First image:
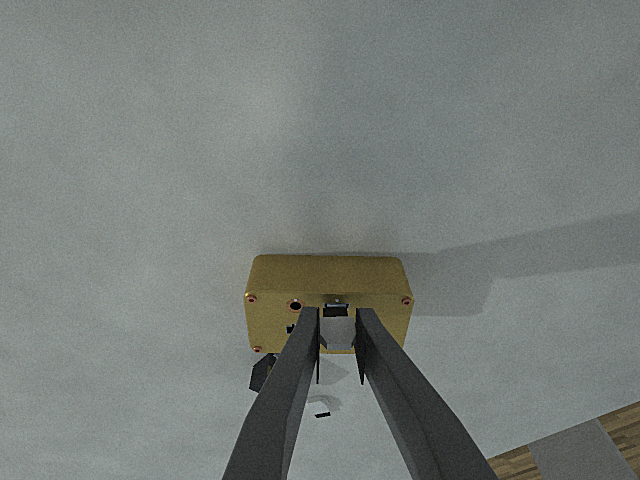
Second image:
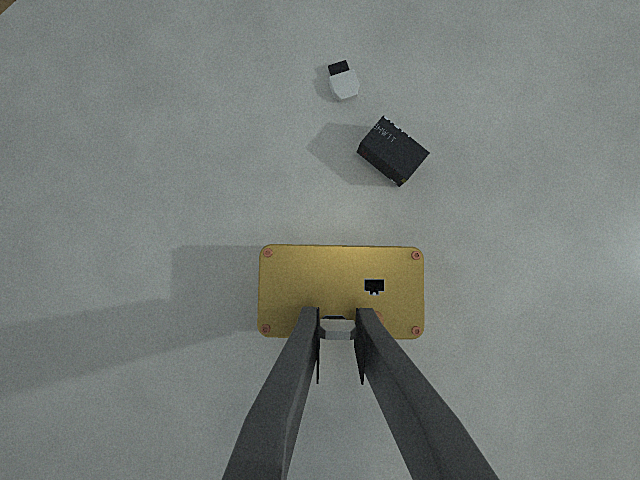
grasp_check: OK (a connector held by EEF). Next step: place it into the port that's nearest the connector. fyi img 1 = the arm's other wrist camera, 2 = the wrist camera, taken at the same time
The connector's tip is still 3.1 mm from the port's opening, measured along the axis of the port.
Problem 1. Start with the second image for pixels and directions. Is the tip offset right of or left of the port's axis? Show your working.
Tip at (336, 321), port at (333, 320)
Gap along the axis ≈ 3.1 mm
Pushed straight in, it lands at (336, 320)
Its miss has a component of 2.2 px right
Scale that way ≈ 1.65 px/mm
Offset = 2.2 / 1.65 = 1.3 mm
=> right

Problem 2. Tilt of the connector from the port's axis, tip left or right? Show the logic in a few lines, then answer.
Tip at (336, 321)
20 mm back along its center line: (337, 331)
If it were straight, that would be at (339, 328)
The difference has a component of 1.6 px left
At about 1.86 px/mm, that's 1.6 / 1.86 = 0.9 mm
Its rear end leans asin(0.9 / 20) = 3° that way, so its tip points right
=> right

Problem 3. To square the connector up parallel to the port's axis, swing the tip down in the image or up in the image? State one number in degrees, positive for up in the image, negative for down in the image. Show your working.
Tip at (336, 321)
20 mm back along its center line: (337, 331)
If it were straight, that would be at (339, 328)
The difference has a component of 2.9 px down in the image
At about 1.9 px/mm, that's 2.9 / 1.9 = 1.5 mm
Its rear end leans asin(1.5 / 20) = 4° that way, so its tip points up in the image
=> -4
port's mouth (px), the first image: (336, 306)
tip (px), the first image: (334, 310)
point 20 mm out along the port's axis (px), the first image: (338, 333)
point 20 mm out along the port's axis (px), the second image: (336, 326)
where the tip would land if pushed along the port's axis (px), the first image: (334, 306)

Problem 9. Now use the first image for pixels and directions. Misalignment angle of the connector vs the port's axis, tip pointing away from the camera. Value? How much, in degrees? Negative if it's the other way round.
4
